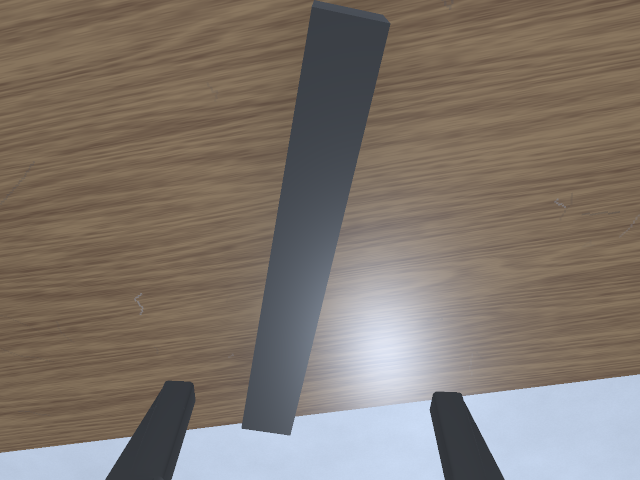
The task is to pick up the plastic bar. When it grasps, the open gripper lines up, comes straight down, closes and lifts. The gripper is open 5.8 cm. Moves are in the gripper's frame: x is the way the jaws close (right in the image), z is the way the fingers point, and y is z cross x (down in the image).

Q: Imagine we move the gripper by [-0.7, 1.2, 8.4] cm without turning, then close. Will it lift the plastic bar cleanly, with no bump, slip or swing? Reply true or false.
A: true

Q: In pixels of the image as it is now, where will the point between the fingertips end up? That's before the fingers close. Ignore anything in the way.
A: [302, 255]
